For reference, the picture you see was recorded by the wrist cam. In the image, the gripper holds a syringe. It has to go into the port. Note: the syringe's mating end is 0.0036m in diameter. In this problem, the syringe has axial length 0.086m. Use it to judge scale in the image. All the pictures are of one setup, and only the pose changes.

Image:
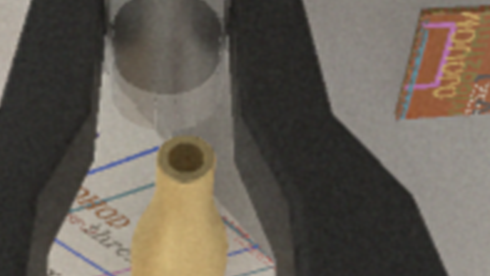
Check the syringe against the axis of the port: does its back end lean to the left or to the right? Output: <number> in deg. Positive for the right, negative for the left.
0
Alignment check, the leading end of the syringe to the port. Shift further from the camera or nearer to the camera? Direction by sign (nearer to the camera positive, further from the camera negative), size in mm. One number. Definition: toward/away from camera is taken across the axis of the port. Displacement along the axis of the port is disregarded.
-2
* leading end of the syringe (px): (164, 133)
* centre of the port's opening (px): (186, 157)
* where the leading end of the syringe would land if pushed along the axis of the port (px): (163, 166)

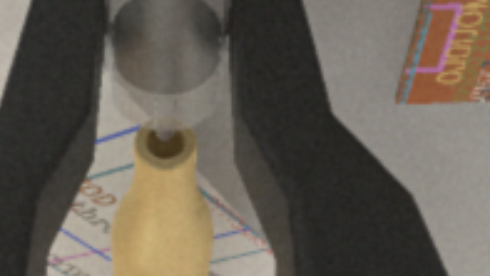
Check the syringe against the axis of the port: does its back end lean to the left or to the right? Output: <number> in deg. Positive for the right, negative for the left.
0
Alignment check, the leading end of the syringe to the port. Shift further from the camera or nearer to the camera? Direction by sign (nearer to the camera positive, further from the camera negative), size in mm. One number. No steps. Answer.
2
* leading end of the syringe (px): (164, 133)
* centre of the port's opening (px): (165, 142)
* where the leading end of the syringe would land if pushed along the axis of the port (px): (164, 134)

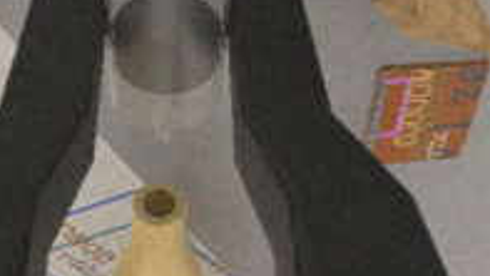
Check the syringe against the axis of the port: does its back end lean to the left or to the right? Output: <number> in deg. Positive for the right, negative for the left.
0
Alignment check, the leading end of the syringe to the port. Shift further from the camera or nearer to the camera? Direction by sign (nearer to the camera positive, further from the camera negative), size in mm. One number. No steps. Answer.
-3
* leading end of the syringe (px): (164, 133)
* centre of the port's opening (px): (159, 202)
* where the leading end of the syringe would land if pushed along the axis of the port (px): (162, 215)

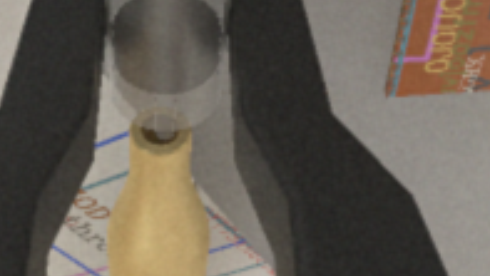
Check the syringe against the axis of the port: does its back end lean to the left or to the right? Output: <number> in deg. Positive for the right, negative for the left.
0
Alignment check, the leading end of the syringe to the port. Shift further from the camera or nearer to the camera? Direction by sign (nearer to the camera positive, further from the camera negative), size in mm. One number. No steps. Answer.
-1
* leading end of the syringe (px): (164, 133)
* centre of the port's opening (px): (160, 129)
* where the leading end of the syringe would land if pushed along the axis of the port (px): (164, 133)

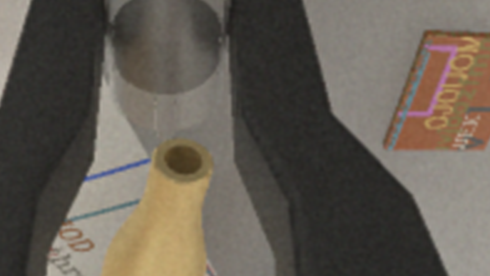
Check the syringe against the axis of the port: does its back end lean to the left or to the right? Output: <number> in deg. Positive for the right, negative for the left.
-7
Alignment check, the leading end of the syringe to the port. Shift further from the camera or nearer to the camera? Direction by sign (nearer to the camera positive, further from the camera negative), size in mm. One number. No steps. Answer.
0
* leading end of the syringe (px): (164, 133)
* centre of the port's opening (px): (183, 159)
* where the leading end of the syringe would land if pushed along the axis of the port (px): (160, 154)

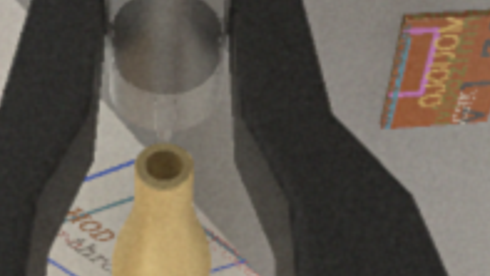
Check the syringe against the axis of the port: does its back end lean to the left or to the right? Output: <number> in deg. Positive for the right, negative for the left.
0
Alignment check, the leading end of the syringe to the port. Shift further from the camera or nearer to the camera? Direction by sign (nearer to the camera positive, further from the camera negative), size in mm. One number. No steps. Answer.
0
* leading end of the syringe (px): (164, 133)
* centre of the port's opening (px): (164, 165)
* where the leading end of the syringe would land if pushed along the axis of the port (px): (164, 165)

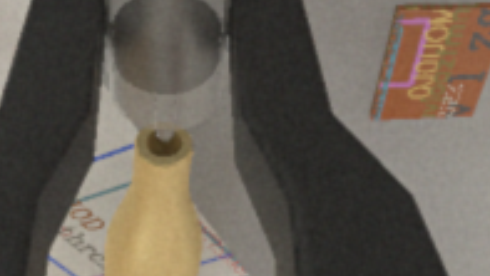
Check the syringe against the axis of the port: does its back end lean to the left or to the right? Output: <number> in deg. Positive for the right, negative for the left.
-2
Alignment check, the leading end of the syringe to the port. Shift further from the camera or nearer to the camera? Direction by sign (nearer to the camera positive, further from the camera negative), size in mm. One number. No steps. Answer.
-6
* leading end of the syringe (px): (164, 133)
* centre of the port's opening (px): (164, 142)
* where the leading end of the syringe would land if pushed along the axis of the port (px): (161, 168)

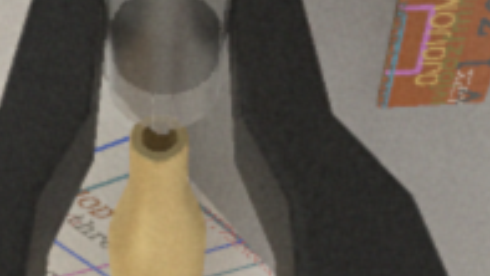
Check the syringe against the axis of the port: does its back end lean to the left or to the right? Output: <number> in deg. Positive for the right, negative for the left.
1
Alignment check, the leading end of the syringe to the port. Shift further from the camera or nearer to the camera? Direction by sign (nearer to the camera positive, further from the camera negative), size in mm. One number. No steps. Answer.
-3
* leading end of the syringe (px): (161, 127)
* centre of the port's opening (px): (158, 137)
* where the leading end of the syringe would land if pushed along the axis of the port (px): (161, 151)
